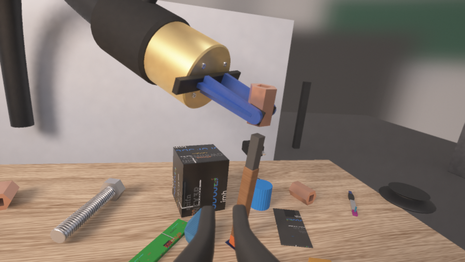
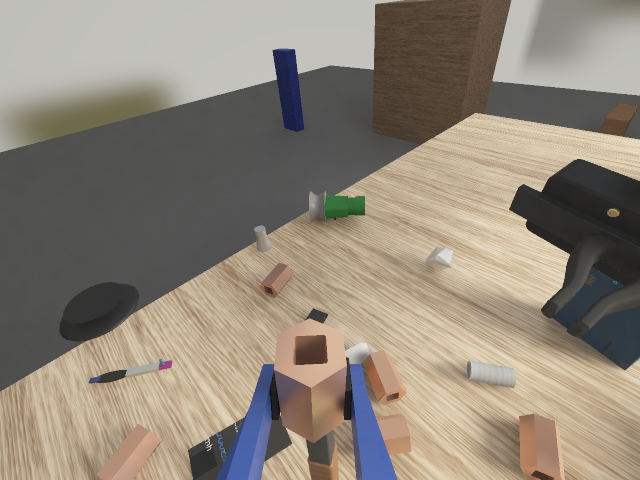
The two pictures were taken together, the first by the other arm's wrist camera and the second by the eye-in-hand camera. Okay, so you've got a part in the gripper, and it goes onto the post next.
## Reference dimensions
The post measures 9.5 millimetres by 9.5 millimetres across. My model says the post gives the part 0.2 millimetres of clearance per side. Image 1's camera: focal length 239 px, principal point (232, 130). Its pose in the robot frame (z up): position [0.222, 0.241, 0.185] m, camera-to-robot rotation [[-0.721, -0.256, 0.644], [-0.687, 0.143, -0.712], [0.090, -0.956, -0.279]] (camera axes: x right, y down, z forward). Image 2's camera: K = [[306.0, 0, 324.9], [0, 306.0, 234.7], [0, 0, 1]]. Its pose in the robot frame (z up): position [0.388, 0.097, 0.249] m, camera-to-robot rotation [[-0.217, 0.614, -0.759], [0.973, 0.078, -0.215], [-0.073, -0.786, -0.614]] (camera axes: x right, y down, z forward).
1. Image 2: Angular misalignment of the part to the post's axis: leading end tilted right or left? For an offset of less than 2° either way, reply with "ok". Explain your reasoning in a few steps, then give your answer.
Leading end at (312, 406)
30 mm back along its center line: (310, 353)
If it were straight, that would be at (305, 353)
The difference has a component of 5.1 px right
At about 3.36 px/mm, that's 5.1 / 3.36 = 1.5 mm
Its back end leans asin(1.5 / 30) = 3° that way, so its leading end points left
Answer: left

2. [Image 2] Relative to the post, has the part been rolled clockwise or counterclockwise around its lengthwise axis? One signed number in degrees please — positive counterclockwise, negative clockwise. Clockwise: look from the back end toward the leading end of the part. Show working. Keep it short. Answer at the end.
Across its leading end, its midline runs from (283, 408) to (341, 404)
Matched to the post, that would run from (285, 400) to (341, 413)
So it's rolled about 16° counterclockwise
Answer: 16

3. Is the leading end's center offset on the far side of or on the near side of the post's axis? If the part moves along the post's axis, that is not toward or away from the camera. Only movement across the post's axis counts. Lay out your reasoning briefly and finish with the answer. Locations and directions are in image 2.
Image 2: leading end at (312, 406), post at (317, 412)
Image 1: leading end at (257, 122), post at (258, 135)
Let g be the gap along the axis, d the offset away from image 2's camera, and s the offset to the right in image 2
s ≈ -1.4 mm
In image 2 it looks 2.1 mm out along the axis: 0.46 g + 0.89 d + 0.01 s = 2.1
In image 1 it looks 11.3 mm out along the axis: 0.94 g - 0.07 d - 0.33 s = 11.3
Solving: g = 11.3 mm, d = -3.5 mm
Answer: near side

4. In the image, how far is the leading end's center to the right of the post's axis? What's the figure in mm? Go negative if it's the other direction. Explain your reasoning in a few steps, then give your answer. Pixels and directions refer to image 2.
Leading end at (312, 406), post at (317, 412)
Gap along the axis ≈ 11.2 mm
Pushed straight on, it lands at (314, 422)
Its miss has a component of 3.7 px left
Scale that way ≈ 2.66 px/mm
Offset = 3.7 / 2.66 = 1.4 mm
Answer: -1.4

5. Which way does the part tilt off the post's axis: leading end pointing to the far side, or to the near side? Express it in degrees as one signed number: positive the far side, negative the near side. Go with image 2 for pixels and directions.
1
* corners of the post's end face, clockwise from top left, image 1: (250, 134), (257, 132), (265, 136), (259, 138)
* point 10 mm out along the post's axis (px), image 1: (260, 124)
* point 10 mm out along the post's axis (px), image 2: (315, 398)
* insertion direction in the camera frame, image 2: [0.05, 0.84, 0.54]
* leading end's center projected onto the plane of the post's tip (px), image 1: (255, 134)

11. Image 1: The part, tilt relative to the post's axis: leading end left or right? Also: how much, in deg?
2° right

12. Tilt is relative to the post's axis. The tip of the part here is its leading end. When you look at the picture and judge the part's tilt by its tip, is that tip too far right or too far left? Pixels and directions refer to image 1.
The tip is too far right.
